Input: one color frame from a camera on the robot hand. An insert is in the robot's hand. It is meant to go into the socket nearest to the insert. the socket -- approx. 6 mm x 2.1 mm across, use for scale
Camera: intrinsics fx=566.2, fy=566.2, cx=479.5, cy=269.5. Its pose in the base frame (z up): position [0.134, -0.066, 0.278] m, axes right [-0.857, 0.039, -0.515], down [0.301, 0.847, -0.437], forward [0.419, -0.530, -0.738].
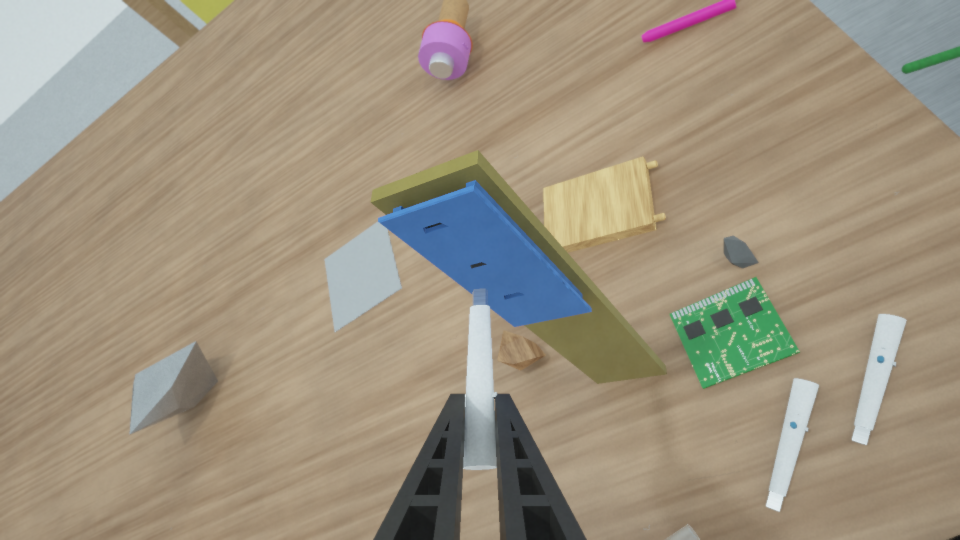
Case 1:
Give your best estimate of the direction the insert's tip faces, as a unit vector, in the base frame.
[-0.04, -1.00, 0.00]

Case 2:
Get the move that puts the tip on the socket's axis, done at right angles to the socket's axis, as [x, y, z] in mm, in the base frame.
[-2.5, 0.2, 6.1]

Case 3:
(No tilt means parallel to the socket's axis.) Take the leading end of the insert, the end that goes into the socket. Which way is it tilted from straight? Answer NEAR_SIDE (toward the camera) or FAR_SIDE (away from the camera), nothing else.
FAR_SIDE

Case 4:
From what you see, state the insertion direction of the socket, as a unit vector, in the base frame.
[-0.09, -1.00, 0.00]

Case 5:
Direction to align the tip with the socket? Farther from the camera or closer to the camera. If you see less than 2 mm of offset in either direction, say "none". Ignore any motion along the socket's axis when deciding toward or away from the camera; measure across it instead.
Closer

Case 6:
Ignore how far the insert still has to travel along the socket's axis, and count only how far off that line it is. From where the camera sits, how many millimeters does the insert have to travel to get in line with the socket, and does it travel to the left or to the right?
1 mm, to the left

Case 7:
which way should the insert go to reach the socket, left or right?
left

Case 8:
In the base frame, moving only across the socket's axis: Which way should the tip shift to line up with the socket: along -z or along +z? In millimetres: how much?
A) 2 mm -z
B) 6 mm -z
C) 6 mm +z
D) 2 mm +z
C

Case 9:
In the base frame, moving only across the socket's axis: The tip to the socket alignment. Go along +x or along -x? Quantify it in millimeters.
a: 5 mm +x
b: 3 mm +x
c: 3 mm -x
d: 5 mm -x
c

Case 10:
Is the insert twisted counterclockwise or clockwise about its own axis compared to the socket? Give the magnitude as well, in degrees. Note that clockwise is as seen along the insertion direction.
Unclear from this view: somewhere between 47.0° clockwise and 17.0° clockwise. I'd look again from closer, or from another side.
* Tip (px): [479, 289]
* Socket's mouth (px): [477, 265]
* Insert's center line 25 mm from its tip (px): [479, 362]
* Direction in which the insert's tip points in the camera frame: [0.00, -0.86, 0.51]
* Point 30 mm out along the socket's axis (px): [473, 353]
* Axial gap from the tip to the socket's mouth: 5 mm
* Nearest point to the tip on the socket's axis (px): [476, 280]
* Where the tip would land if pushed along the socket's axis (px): [480, 275]
